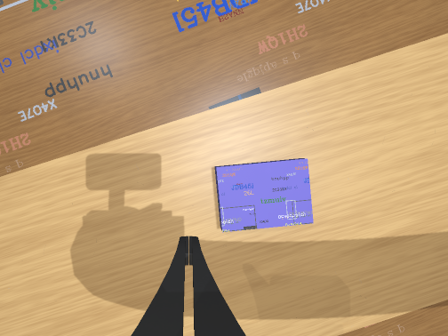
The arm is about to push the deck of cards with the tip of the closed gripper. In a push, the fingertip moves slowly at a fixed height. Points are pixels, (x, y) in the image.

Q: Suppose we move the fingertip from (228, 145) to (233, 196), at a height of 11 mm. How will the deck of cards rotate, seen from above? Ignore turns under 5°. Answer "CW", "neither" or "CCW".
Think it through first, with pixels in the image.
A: In the image, it goes mostly down.
The center of mass is at (262, 194).
The push's line passes left of the center of mass.
Pushing down, left of the center of mass, turns it counterclockwise.
Answer: CCW
